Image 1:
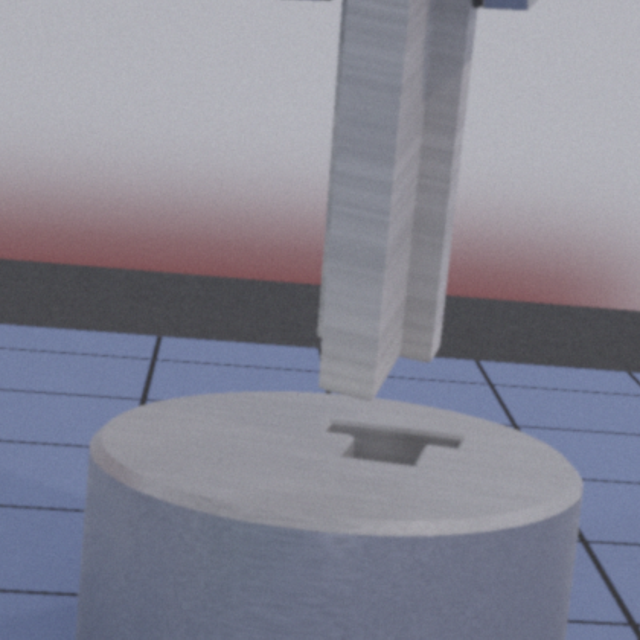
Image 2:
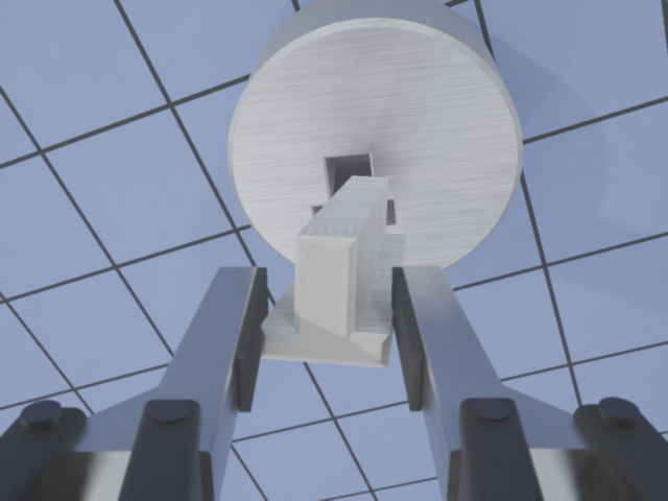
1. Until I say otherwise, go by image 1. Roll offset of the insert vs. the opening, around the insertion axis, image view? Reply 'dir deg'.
cw 6.9
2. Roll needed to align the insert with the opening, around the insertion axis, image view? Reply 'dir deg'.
ccw 6.9
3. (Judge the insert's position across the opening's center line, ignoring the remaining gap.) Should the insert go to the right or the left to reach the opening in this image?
The right
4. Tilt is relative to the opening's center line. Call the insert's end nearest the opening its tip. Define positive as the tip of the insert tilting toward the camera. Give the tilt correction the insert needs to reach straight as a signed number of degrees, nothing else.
20.9
